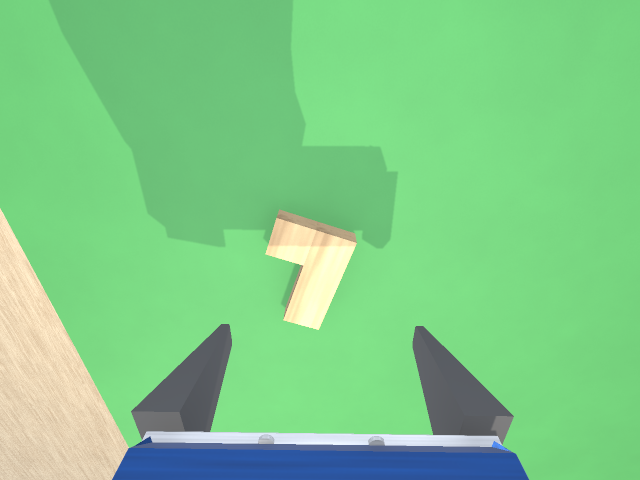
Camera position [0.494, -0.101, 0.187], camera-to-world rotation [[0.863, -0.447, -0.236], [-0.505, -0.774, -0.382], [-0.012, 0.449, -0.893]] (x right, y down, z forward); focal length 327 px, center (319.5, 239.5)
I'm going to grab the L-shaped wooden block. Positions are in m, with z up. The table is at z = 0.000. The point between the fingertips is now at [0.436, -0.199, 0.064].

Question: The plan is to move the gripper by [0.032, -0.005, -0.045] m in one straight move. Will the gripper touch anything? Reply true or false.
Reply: false
